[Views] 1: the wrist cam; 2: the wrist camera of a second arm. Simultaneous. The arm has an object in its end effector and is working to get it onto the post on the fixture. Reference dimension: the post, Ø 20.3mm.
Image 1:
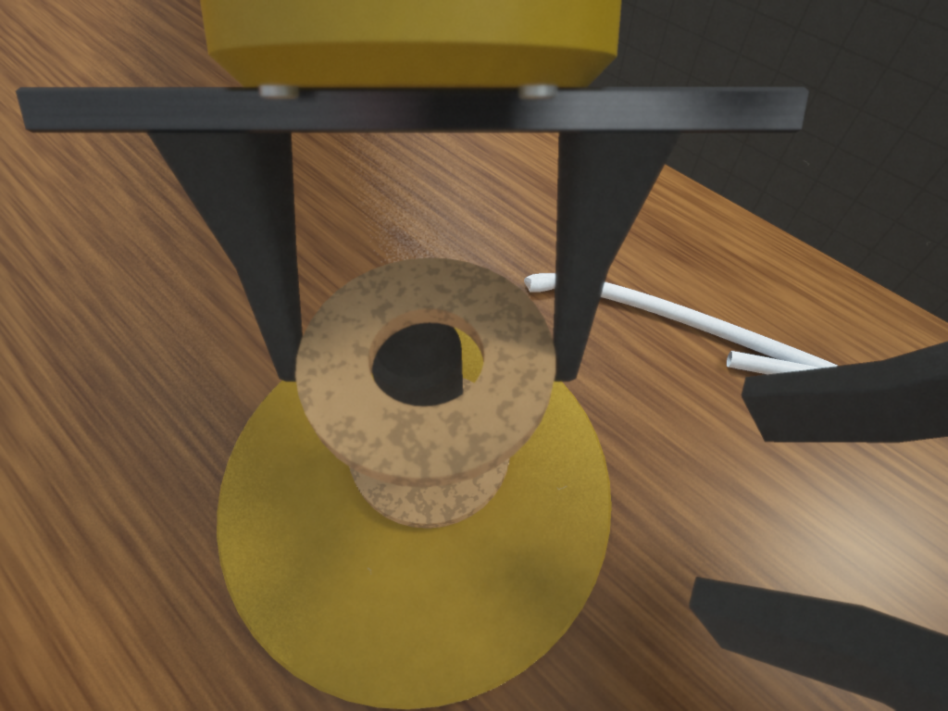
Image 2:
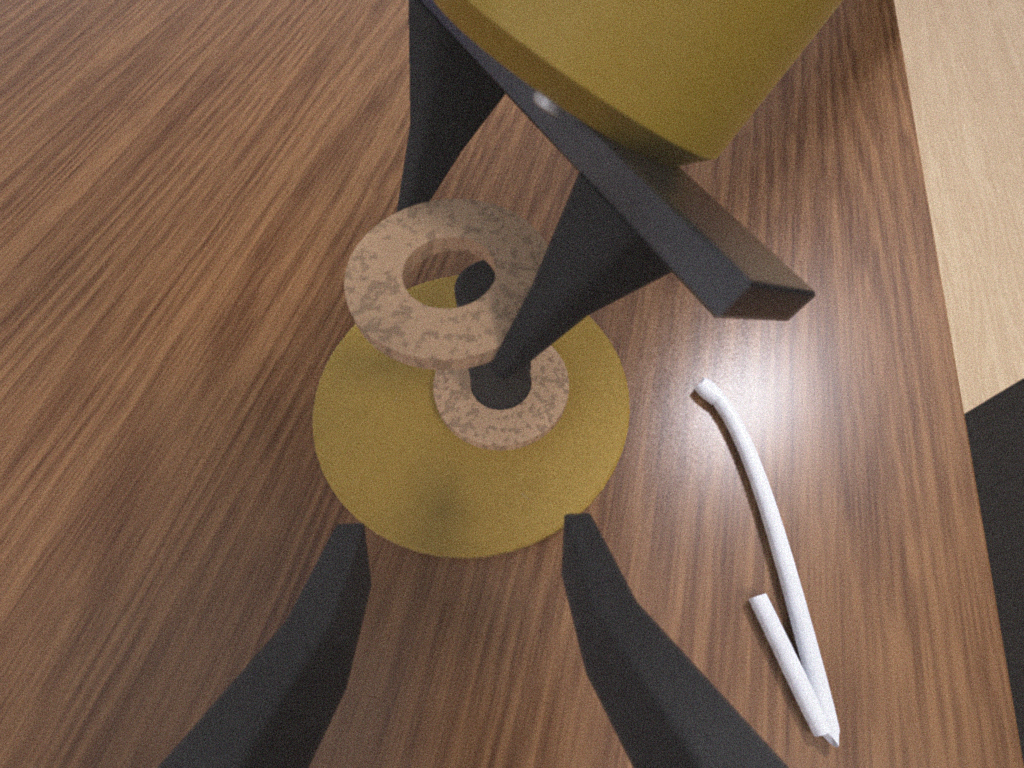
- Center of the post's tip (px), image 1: [413, 344]
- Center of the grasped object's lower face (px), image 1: [427, 368]
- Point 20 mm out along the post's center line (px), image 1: [404, 285]
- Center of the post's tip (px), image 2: [492, 282]
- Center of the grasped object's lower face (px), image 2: [451, 284]
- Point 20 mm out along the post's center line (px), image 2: [487, 223]
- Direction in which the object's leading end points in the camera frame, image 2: [0.02, 0.49, 0.87]
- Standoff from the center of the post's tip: 10.9 mm
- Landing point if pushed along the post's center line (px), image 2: [456, 313]
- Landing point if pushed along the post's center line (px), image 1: [431, 395]
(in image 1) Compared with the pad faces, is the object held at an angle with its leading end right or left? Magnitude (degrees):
0 degrees
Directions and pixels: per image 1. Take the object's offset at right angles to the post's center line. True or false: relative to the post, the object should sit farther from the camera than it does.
True
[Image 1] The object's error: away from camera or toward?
Toward the camera.
